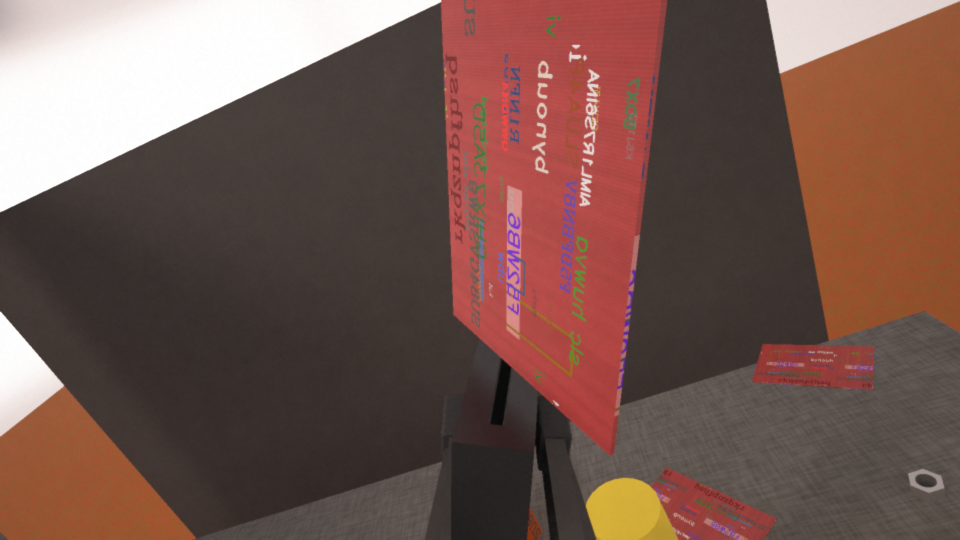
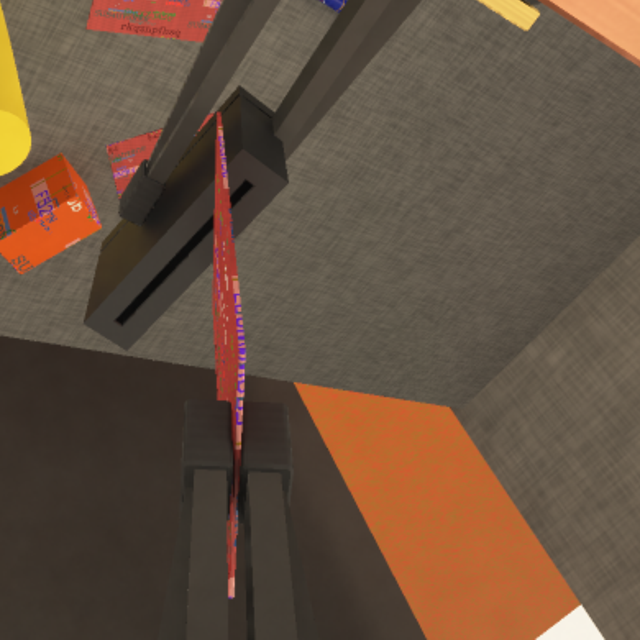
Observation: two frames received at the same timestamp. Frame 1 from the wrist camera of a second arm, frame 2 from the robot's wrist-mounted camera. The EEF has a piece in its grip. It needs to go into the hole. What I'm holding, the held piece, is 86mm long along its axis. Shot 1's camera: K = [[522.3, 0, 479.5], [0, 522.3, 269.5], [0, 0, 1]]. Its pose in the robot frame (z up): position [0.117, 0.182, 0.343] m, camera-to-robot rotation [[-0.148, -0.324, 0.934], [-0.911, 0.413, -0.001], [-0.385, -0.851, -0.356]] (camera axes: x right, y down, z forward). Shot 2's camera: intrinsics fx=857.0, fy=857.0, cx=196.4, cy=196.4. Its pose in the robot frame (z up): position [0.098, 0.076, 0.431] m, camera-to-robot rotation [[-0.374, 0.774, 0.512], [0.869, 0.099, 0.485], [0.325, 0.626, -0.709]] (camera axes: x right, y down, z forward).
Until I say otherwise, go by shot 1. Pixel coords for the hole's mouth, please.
(509, 347)
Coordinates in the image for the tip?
(517, 370)
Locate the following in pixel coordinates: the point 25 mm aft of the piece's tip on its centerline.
(519, 255)
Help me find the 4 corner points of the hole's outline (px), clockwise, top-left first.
(513, 296), (521, 296), (502, 424), (489, 423)
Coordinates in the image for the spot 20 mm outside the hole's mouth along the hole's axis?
(513, 269)
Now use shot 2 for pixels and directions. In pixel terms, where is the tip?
(216, 214)
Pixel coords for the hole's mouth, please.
(180, 256)
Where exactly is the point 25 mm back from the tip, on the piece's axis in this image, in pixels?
(220, 270)
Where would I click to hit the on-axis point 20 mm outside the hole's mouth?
(177, 301)
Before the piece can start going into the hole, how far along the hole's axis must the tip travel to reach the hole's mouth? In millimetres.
5.9 mm
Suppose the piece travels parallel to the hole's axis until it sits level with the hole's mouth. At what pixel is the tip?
(216, 202)
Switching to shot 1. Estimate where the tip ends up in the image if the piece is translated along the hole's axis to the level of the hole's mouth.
(515, 395)
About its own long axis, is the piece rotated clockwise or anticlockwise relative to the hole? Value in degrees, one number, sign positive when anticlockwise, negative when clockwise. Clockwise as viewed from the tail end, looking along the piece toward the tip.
37.8
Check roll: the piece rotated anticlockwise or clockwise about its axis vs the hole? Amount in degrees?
37.8° anticlockwise
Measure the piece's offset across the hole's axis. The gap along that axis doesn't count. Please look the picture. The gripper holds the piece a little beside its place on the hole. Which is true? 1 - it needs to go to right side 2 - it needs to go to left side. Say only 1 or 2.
2
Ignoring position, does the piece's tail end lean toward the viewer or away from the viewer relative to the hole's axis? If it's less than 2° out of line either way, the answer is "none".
none
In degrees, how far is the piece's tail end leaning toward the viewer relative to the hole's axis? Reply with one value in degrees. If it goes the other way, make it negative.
1.0
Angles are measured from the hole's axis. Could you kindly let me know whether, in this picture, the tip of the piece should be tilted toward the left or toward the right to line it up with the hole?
The tip should be tilted toward the left.
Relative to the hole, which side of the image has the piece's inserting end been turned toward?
Right
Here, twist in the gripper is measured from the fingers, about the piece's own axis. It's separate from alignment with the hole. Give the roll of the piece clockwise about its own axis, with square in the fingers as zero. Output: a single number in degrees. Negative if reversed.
-1.6
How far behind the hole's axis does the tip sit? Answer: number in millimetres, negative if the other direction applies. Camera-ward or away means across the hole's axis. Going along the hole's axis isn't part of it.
-18.5
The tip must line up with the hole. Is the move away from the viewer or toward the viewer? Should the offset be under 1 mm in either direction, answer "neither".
Away
